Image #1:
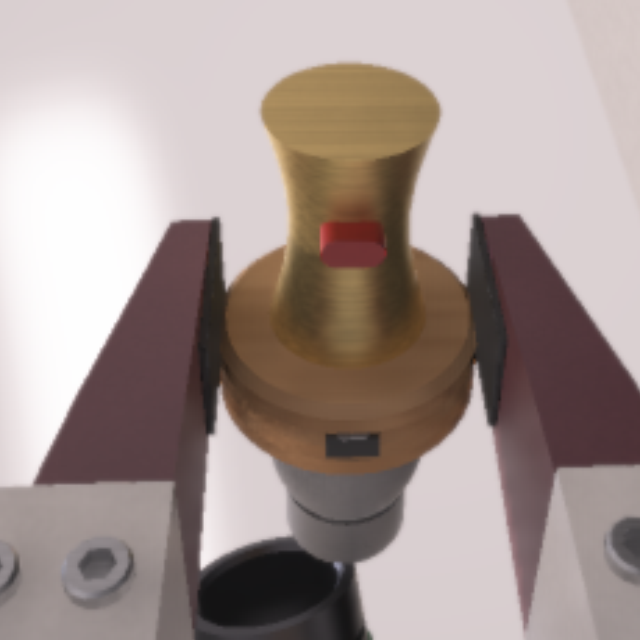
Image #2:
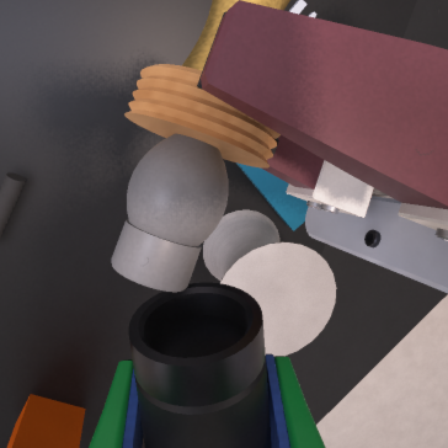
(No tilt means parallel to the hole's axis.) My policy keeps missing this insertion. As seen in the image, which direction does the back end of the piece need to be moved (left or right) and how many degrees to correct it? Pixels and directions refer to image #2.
Left, 27 degrees
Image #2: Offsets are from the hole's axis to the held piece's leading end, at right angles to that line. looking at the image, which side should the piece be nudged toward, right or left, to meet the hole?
right
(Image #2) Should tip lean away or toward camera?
away
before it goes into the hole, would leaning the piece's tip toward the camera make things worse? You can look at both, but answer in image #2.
yes
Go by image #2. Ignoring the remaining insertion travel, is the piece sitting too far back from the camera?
Yes.
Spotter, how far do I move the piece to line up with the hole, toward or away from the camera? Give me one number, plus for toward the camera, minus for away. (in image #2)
+10.6 mm
